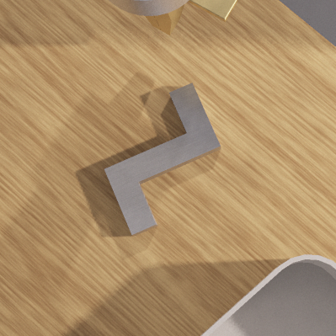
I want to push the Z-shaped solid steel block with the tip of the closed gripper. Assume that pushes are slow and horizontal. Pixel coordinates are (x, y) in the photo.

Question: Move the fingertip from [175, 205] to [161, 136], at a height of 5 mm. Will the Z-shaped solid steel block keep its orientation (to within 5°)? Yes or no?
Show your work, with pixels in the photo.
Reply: In the photo, it goes mostly up.
The center of mass is at [163, 158].
The push's line passes through the center of mass.
Pushing up, through the center of mass, slides it with almost no turn.
Answer: Yes
